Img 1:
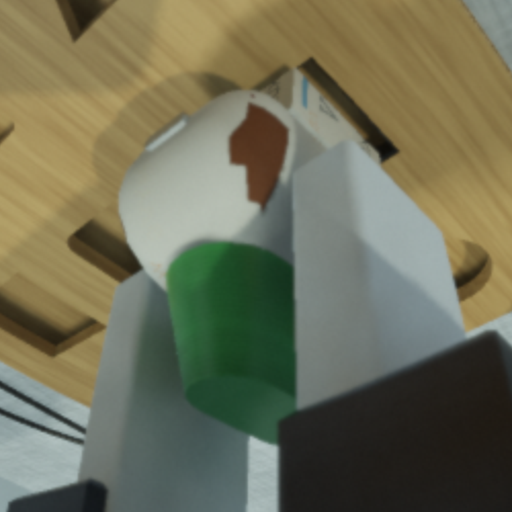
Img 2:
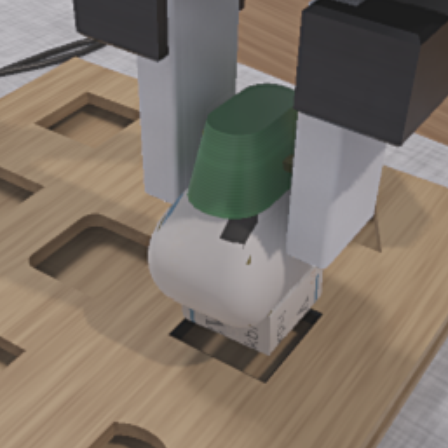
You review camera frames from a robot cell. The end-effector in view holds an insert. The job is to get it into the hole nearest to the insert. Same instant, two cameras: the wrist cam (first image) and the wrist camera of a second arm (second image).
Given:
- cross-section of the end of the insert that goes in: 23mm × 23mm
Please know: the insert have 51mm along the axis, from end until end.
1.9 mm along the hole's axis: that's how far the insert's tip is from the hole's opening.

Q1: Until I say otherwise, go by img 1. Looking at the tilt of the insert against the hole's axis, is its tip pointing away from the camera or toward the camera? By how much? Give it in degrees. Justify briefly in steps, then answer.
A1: If it were straight, the insert would be seen about 38° from end-on
It's seen about 39° from end-on
Its back end leans 39 - 38 = 1° away from the camera, so its tip points toward the camera
Answer: 1° toward
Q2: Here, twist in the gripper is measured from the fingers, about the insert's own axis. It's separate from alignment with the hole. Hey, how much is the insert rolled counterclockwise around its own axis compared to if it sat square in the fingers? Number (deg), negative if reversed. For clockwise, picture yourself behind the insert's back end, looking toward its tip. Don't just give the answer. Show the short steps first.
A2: Across its tip, its midline runs from (241, 170) to (336, 110)
Square in the fingers, that would run from (241, 170) to (336, 110)
So it's rolled about 0°
Answer: 0
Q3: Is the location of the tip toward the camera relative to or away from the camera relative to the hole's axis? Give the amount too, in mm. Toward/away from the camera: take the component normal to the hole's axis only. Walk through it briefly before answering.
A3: Img 1: tip at (286, 142), hole at (301, 144)
Img 2: tip at (252, 308), hole at (247, 324)
Let g be the gap along the axis, d the offset away from img 1's camera, and s the offset to the right in img 1
s ≈ -2.5 mm
In img 1 it looks -0.5 mm out along the axis: 0.62 g + 0.78 d + 0.01 s = -0.5
In img 2 it looks 3.5 mm out along the axis: 0.71 g - 0.23 d - 0.66 s = 3.5
Solving: g = 1.9 mm, d = -2.1 mm
Answer: 2.1 mm toward
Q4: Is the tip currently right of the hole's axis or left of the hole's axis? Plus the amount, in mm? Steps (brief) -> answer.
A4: Tip at (286, 142), hole at (301, 144)
Gap along the axis ≈ 1.9 mm
Pushed straight in, it lands at (286, 135)
Its miss has a component of 14.3 px left
Scale that way ≈ 5.63 px/mm
Offset = 14.3 / 5.63 = 2.5 mm
Answer: 2.5 mm left
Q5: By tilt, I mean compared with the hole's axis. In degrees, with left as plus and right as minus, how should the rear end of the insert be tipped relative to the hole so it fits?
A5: -2°
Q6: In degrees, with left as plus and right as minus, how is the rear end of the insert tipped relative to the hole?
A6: +2°
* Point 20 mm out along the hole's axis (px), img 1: (302, 225)
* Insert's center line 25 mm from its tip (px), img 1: (279, 252)
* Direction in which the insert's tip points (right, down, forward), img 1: [0.07, -0.69, 0.72]
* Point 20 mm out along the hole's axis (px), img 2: (249, 256)
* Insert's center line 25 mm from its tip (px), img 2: (253, 220)
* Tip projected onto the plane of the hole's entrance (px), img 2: (252, 314)
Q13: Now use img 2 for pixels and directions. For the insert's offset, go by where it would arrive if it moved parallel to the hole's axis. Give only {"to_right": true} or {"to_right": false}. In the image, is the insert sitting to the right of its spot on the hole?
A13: {"to_right": true}
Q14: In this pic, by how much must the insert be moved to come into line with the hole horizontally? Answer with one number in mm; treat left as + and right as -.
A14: +1.2 mm
